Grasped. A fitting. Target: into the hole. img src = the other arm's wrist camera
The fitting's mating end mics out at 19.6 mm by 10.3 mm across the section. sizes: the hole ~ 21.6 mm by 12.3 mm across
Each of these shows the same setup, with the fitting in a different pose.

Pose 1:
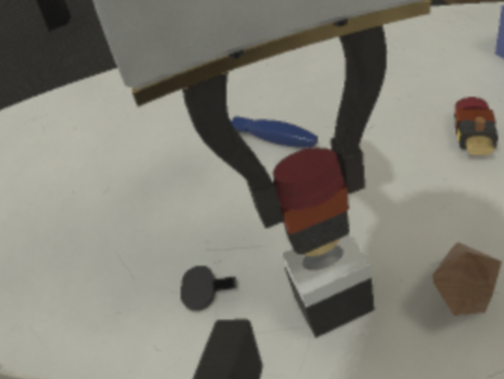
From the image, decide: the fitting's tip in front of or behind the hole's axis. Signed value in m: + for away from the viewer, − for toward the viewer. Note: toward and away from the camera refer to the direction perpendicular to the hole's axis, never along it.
0.0000
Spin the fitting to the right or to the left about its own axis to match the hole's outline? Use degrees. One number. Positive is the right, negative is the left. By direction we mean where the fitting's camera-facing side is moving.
0
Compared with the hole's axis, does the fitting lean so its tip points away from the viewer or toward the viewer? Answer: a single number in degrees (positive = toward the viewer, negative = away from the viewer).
0
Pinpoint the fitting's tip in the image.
(320, 245)
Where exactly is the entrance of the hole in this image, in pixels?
(323, 257)

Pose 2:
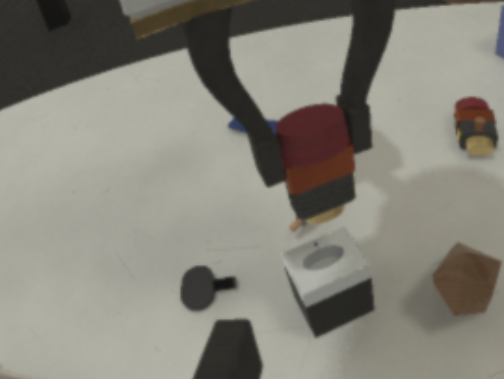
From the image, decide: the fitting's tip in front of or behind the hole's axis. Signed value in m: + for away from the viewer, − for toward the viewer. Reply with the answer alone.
0.0033
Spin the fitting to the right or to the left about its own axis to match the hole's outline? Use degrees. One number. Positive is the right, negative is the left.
0
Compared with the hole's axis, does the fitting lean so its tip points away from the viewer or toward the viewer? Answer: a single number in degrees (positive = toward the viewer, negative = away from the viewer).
2
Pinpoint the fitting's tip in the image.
(325, 213)
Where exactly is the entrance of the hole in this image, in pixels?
(323, 257)

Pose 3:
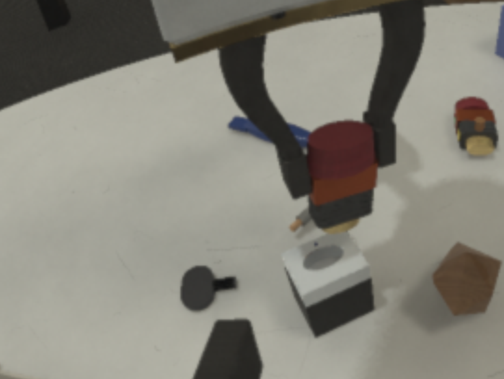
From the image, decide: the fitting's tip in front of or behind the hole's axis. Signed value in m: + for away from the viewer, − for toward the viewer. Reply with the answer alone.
0.0042
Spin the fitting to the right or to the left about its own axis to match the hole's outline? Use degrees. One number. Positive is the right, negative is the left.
2
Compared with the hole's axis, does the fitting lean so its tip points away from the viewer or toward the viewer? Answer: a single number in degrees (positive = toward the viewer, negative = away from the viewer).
2
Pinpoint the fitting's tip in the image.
(340, 224)
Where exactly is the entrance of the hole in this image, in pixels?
(323, 257)

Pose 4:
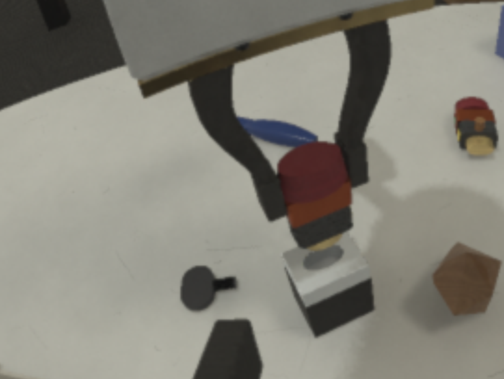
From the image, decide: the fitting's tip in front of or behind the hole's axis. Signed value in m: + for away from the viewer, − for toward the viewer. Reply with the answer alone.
0.0022
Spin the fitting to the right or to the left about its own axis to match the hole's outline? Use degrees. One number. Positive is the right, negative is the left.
0
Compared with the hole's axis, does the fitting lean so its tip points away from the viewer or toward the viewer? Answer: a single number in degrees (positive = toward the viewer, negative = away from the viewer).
0
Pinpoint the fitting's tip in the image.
(324, 240)
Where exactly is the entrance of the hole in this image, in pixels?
(323, 257)

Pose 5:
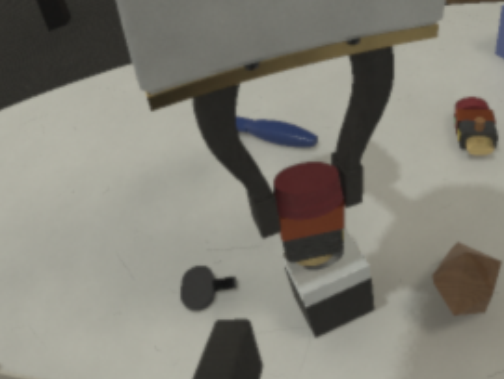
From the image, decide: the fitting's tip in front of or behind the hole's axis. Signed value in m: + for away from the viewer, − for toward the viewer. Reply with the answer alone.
-0.0013
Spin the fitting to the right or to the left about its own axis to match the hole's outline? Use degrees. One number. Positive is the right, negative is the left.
11
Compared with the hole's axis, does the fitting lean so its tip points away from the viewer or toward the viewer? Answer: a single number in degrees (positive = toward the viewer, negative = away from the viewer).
1
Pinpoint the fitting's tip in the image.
(314, 257)
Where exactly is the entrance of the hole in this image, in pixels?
(323, 257)

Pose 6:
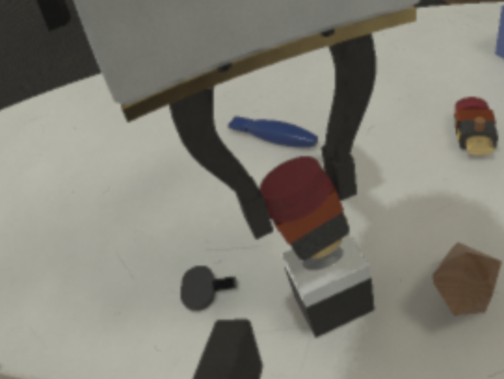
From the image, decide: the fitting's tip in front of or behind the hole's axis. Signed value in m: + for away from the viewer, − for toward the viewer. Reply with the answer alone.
0.0006
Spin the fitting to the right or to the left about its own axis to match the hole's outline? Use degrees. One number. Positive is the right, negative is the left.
-2
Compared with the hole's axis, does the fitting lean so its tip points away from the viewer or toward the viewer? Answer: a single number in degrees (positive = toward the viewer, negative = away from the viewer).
-3
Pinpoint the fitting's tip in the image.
(325, 246)
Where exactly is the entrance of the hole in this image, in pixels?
(323, 257)

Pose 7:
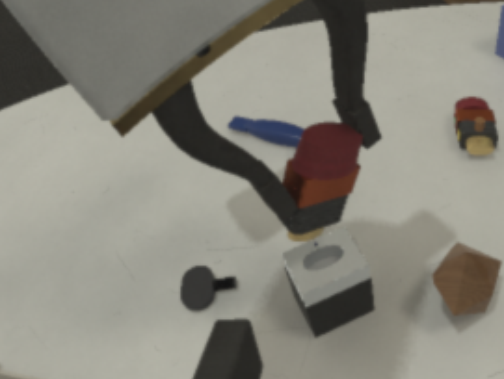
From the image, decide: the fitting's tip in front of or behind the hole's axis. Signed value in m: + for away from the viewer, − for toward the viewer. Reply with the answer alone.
-0.0015
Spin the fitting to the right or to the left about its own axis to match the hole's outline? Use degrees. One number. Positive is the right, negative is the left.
-12
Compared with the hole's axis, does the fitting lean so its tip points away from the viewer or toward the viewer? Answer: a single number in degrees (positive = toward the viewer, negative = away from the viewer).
5
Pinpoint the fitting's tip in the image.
(305, 232)
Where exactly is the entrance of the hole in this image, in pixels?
(323, 257)

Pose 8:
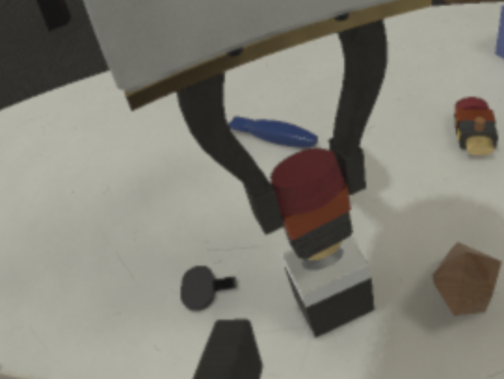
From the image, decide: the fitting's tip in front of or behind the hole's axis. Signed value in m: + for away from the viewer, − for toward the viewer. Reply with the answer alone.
-0.0053
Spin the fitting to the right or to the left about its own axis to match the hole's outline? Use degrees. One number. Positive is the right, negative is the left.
-3
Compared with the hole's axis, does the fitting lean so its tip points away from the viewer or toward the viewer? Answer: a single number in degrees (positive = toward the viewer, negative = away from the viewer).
-1
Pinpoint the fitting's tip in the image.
(324, 248)
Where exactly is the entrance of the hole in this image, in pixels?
(323, 257)
